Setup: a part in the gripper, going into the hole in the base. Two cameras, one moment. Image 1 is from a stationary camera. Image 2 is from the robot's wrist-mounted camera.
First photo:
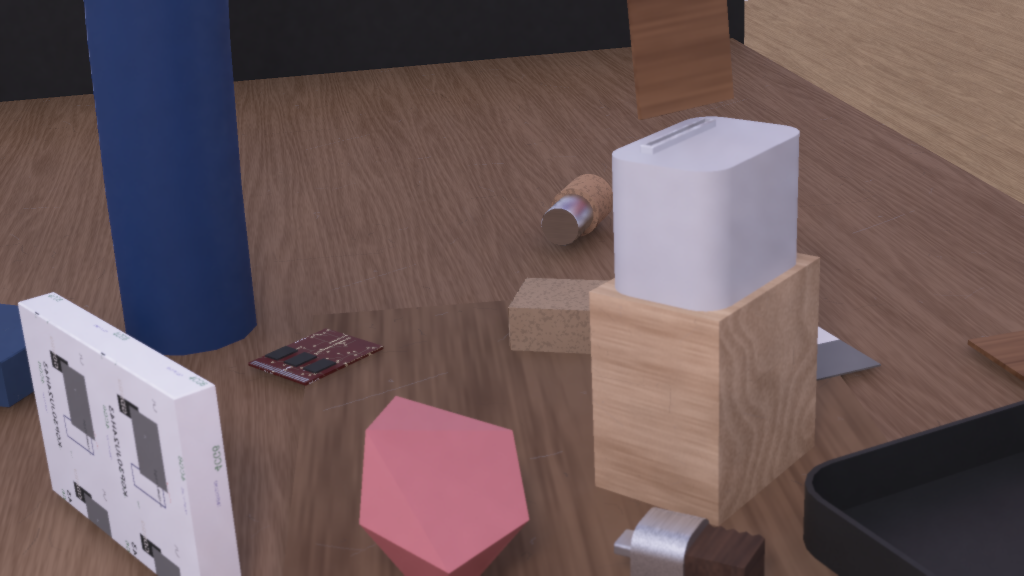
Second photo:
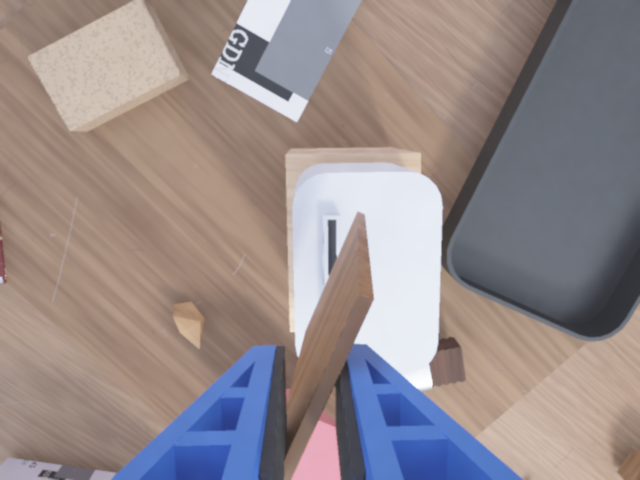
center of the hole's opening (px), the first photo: (679, 131)
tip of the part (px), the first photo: (686, 108)
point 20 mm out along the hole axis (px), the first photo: (678, 80)
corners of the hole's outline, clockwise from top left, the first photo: (644, 144), (705, 118), (711, 119), (651, 145)
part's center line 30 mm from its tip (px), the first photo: (680, 30)
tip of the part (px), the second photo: (334, 273)
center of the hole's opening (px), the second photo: (332, 283)
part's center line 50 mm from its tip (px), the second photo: (325, 331)
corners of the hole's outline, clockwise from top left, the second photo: (327, 219), (336, 219), (337, 343), (328, 344)
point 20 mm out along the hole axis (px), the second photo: (335, 301)
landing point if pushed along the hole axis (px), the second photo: (333, 267)
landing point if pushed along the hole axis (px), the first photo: (686, 128)
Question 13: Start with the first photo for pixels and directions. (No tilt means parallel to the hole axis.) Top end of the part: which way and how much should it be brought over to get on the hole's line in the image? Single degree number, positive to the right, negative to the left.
4°
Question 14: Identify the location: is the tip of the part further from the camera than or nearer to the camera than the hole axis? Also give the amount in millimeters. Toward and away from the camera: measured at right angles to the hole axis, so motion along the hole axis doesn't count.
further, 4 mm
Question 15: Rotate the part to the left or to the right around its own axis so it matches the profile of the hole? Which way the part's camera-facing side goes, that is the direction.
right
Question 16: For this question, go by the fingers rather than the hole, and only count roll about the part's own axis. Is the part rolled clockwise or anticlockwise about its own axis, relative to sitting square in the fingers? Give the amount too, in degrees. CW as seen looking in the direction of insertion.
clockwise, 23°
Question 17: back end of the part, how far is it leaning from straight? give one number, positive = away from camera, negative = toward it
+3°
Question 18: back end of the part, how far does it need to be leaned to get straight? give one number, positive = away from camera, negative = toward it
-3°
